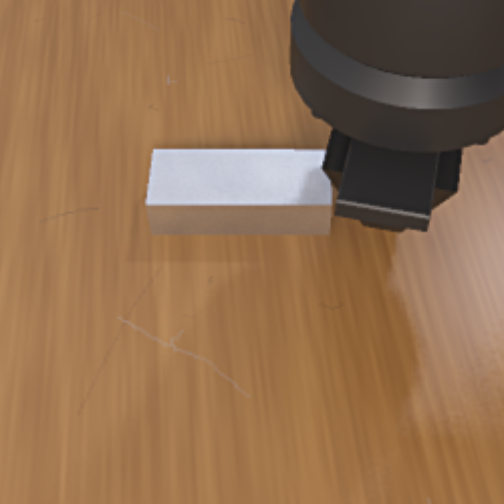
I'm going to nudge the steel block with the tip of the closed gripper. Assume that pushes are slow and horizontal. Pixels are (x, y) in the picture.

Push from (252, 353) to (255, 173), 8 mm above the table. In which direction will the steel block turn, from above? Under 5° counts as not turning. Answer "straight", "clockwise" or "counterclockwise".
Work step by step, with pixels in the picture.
In the picture, it goes mostly up.
The center of mass is at (241, 191).
The push's line passes right of the center of mass.
Pushing up, right of the center of mass, turns it counterclockwise.
Answer: counterclockwise
